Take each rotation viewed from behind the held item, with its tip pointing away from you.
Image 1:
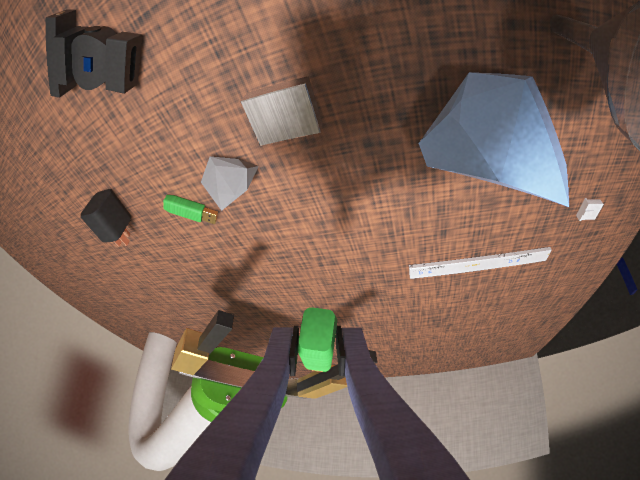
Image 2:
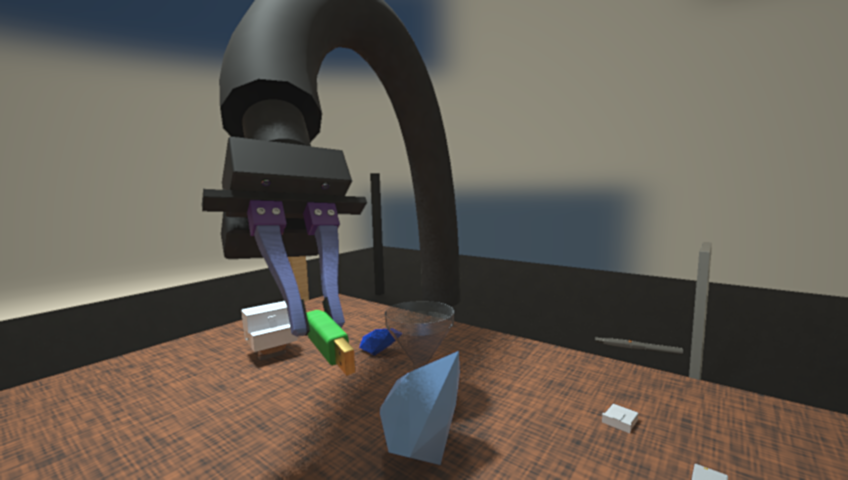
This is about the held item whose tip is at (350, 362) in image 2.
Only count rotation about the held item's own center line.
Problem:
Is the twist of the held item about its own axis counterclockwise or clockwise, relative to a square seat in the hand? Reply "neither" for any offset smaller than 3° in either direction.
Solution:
clockwise
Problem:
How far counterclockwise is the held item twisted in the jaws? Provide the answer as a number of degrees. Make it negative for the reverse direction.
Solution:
-8
